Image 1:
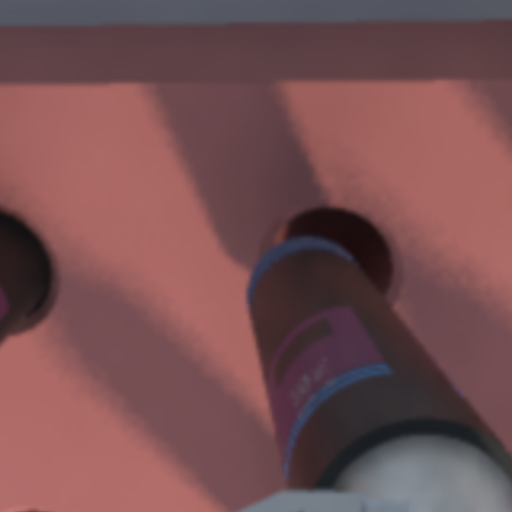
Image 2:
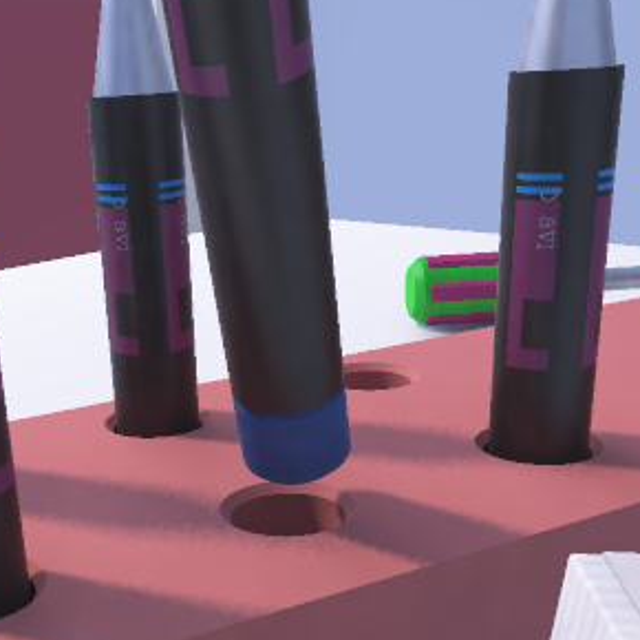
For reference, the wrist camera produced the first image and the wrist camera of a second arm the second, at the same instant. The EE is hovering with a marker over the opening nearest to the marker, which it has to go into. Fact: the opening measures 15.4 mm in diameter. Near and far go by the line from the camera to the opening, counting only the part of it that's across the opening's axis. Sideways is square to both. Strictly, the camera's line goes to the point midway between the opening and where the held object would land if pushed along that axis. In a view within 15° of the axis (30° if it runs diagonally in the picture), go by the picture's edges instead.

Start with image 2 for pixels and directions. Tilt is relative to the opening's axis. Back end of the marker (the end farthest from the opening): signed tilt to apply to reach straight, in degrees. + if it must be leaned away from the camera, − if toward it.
16.4°
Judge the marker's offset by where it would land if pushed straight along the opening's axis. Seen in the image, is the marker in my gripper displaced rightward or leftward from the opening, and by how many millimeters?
Rightward, 1 mm
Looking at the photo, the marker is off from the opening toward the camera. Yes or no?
No
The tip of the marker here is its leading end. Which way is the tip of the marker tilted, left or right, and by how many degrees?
Right, 5.4 degrees
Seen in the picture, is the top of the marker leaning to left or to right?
left
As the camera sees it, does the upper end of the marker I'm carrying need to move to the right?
Yes
